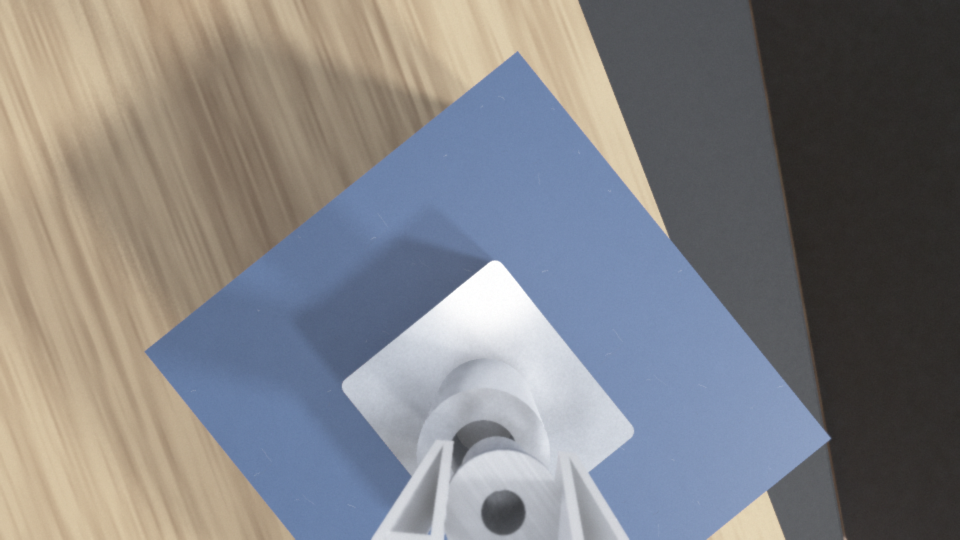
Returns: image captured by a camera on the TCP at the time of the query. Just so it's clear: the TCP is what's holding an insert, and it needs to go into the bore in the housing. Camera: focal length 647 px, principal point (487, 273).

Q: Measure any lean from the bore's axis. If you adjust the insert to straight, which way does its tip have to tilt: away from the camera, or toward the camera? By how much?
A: Toward the camera, 4 degrees

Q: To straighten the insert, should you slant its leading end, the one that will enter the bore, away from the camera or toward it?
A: toward

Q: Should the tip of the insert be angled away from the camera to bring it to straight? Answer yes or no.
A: no

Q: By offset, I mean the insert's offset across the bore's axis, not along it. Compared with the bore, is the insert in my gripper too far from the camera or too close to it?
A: It's too far from the camera.

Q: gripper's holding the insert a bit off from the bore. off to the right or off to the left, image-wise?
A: to the right

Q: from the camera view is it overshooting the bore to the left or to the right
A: to the right

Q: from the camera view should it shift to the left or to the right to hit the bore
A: to the left
